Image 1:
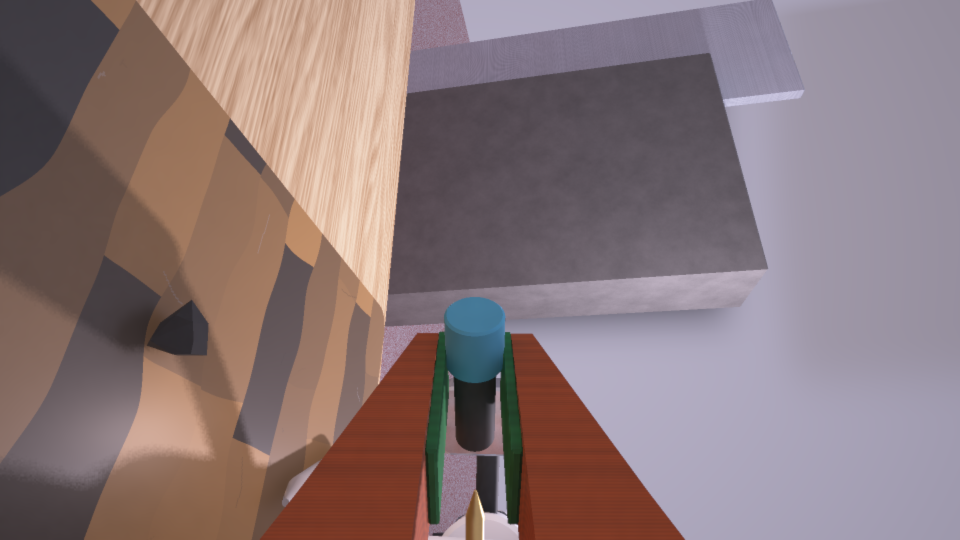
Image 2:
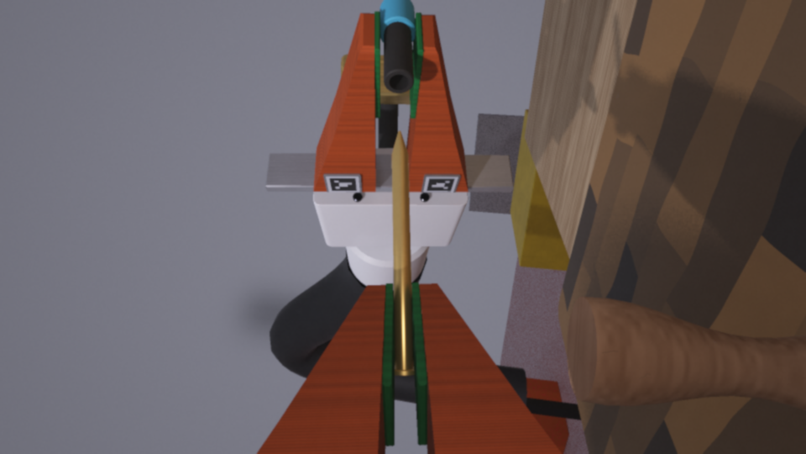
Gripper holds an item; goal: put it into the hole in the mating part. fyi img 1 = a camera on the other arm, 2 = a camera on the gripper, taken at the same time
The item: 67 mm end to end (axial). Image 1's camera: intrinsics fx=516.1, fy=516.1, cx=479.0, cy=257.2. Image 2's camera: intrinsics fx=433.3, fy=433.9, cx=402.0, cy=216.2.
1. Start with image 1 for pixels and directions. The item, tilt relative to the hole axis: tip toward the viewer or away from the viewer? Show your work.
Tip at [475, 490]
10 mm back along its center line: [474, 523]
If it were straight, that would be at [475, 513]
The difference has a component of 11.9 px toward the viewer
At about 3.68 px/mm, that's 11.9 / 3.68 = 3.2 mm
Its tail end leans asin(3.2 / 10) = 19° that way, so its tip points away from the viewer
Answer: away

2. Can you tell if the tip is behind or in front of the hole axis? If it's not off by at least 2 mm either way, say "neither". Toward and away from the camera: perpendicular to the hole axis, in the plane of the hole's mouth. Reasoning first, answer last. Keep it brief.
Tip at [475, 490], hole at [475, 436]
Gap along the axis ≈ 17.9 mm
Pushed straight in, it lands at [475, 445]
Its miss has a component of 9.4 px toward the viewer
Scale that way ≈ 3.52 px/mm
Offset = 9.4 / 3.52 = 2.7 mm
Answer: in front
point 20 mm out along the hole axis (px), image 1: [475, 486]
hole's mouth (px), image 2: [398, 82]
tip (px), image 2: [399, 131]
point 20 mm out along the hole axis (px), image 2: [400, 130]
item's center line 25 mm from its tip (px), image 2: [401, 214]
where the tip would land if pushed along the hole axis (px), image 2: [398, 89]

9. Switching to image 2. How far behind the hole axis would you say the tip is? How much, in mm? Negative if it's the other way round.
2.7

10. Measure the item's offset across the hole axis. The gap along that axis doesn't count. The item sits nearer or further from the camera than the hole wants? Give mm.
Further, 2.7 mm.
